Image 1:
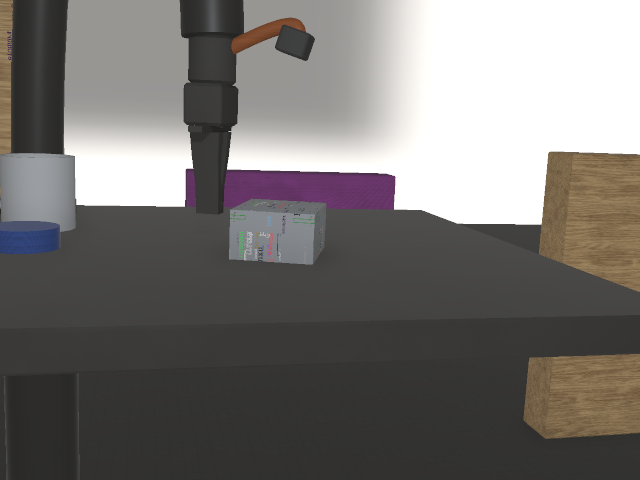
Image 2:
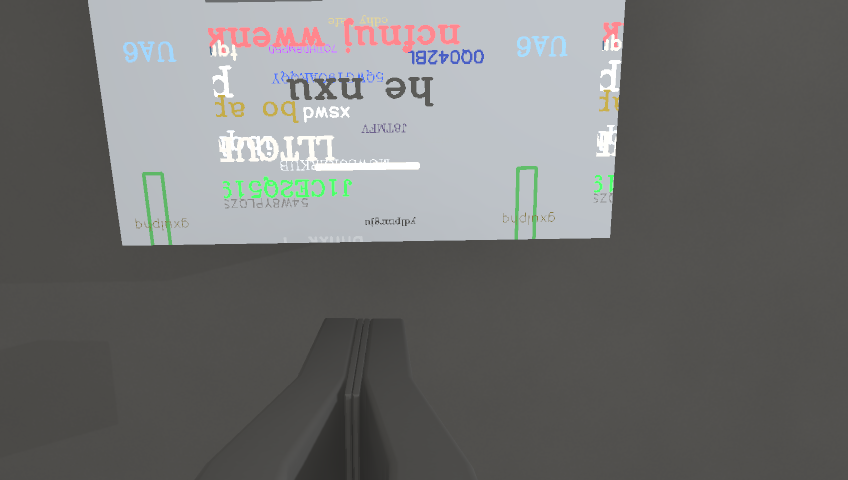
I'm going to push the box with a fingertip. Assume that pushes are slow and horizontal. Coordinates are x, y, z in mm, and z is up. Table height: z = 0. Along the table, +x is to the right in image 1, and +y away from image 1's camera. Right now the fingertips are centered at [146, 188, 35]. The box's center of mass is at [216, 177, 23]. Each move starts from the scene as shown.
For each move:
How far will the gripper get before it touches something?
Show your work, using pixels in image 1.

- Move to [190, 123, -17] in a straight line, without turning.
Path of the gripper's tip: [209, 212] to [246, 281]
Height above the table: 35 mm to -17 mm
After 37 mm, a finger hits the box at [239, 205].
Answer: About 37 mm

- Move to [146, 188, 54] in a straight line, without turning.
Path of the gripper's tip: [209, 212] to [210, 193]
Height above the table: 35 mm to 54 mm
Nothing is in the way.
Answer: All the way

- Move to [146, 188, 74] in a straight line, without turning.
Path of the gripper's tip: [209, 212] to [210, 172]
Height above the table: 35 mm to 74 mm
Nothing is in the way.
Answer: All the way
